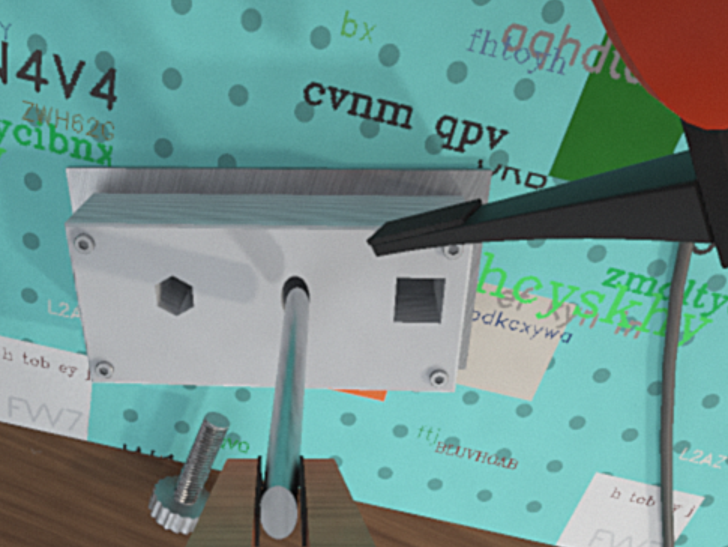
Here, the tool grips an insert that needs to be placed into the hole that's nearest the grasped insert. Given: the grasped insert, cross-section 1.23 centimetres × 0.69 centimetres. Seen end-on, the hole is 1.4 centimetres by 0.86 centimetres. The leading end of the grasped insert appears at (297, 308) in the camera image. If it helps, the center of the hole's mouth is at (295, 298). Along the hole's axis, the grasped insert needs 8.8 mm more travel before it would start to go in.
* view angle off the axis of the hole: 23°
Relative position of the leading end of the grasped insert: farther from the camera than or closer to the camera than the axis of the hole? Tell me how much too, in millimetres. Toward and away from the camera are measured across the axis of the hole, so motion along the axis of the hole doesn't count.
1 mm closer
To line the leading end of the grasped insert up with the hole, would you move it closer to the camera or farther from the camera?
farther
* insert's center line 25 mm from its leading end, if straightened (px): (290, 348)
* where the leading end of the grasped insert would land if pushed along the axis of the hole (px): (299, 296)
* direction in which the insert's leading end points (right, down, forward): [0.06, -0.55, 0.83]
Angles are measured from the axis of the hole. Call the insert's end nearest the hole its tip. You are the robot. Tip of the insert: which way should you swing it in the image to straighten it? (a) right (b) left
a
